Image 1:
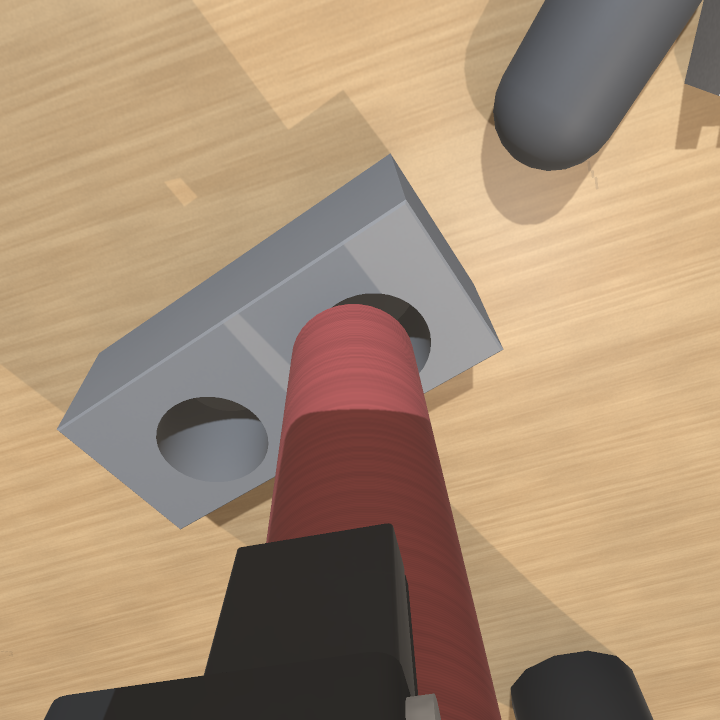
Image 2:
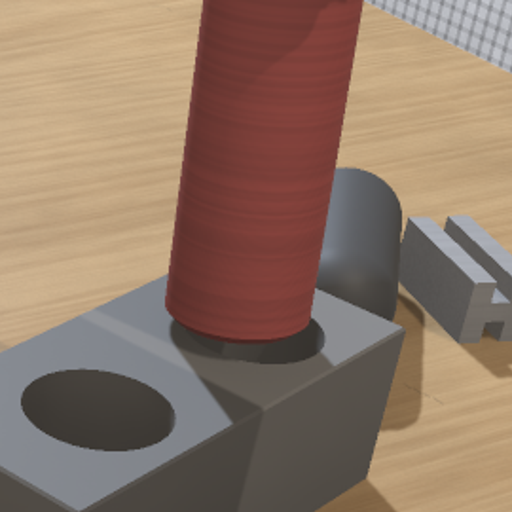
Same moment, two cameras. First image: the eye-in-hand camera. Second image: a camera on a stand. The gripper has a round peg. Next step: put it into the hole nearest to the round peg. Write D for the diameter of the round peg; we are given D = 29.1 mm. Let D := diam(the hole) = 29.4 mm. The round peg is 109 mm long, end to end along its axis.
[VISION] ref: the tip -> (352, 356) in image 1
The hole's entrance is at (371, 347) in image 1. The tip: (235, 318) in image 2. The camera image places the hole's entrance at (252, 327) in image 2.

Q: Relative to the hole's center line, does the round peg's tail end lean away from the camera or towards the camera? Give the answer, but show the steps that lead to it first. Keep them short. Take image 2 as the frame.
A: Tip at (235, 318)
50 mm back along its center line: (270, 79)
If it were straight, that would be at (283, 87)
The difference has a component of 6.9 px away from the camera
At about 1.9 px/mm, that's 6.9 / 1.9 = 3.6 mm
Its tail end leans asin(3.6 / 50) = 4° that way, so its tip points towards the camera
Answer: away
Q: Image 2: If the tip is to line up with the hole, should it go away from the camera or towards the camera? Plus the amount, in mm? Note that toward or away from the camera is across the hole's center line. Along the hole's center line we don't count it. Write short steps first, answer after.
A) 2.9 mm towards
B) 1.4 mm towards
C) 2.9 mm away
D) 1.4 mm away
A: Image 2: tip at (235, 318), hole at (252, 327)
Image 1: tip at (352, 356), hole at (371, 347)
Let g be the gap along the axis, d the offset away from image 2's camera, and s the offset to the right in image 2
s ≈ -3.8 mm
In image 2 it looks 1.2 mm out along the axis: 0.89 g + 0.46 d = 1.2
In image 1 it looks 1.8 mm out along the axis: 0.53 g - 0.71 d + 0.46 s = 1.8
Solving: g = 2.8 mm, d = -2.9 mm
Answer: C
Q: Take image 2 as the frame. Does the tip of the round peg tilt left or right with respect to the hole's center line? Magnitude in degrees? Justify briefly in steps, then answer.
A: Tip at (235, 318)
50 mm back along its center line: (270, 79)
If it were straight, that would be at (283, 87)
The difference has a component of 14.6 px left
At about 5.38 px/mm, that's 14.6 / 5.38 = 2.7 mm
Its tail end leans asin(2.7 / 50) = 3° that way, so its tip points right
Answer: right, 3°
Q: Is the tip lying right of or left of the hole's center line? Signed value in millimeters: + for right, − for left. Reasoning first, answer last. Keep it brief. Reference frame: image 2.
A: Tip at (235, 318), hole at (252, 327)
Gap along the axis ≈ 2.9 mm
Pushed straight in, it lands at (232, 330)
Its miss has a component of 19.0 px left
Scale that way ≈ 4.99 px/mm
Offset = 19.0 / 4.99 = 3.8 mm
Answer: -3.8
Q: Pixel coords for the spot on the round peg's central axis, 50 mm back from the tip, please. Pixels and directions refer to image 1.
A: (359, 490)
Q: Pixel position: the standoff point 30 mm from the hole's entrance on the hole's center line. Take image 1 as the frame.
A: (380, 423)
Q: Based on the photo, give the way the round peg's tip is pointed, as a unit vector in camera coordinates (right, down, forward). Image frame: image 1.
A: [-0.03, -0.46, 0.89]
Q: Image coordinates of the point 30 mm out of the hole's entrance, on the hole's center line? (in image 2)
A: (281, 195)
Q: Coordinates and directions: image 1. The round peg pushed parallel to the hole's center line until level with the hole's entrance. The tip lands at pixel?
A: (352, 350)
